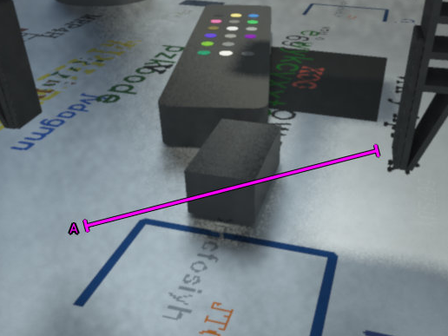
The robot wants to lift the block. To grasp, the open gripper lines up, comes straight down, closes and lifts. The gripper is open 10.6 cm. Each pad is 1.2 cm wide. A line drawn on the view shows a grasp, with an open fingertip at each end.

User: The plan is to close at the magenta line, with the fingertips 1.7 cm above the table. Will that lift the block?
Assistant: No.
